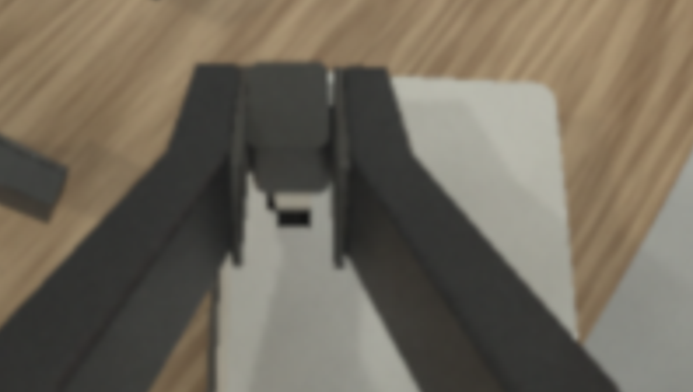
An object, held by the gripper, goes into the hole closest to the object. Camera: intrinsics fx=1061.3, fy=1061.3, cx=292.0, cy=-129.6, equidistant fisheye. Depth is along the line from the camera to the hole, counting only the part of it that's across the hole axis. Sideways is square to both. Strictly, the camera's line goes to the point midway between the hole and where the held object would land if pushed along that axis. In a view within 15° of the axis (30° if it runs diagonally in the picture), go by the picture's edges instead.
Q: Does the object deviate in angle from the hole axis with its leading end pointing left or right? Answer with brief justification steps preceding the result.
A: Leading end at (294, 179)
30 mm back along its center line: (289, 123)
If it were straight, that would be at (317, 120)
The difference has a component of 24.9 px left
At about 5.98 px/mm, that's 24.9 / 5.98 = 4.2 mm
Its tail end leans asin(4.2 / 30) = 8° that way, so its leading end points right
So: Right
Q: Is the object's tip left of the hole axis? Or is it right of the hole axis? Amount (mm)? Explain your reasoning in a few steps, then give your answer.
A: Leading end at (294, 179), hole at (294, 199)
Gap along the axis ≈ 12.3 mm
Pushed straight in, it lands at (286, 199)
Its miss has a component of 7.3 px left
Scale that way ≈ 4.93 px/mm
Offset = 7.3 / 4.93 = 1.5 mm
So: 1.5 mm left
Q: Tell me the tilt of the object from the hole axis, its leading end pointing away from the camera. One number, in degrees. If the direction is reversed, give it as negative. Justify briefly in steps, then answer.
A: Leading end at (294, 179)
30 mm back along its center line: (289, 123)
If it were straight, that would be at (317, 120)
The difference has a component of 11.5 px toward the camera
At about 5.44 px/mm, that's 11.5 / 5.44 = 2.1 mm
Its tail end leans asin(2.1 / 30) = 4° that way, so its leading end points away from the camera
So: +4
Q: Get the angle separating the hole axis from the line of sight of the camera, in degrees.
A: 20
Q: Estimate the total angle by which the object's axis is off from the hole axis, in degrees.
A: 9
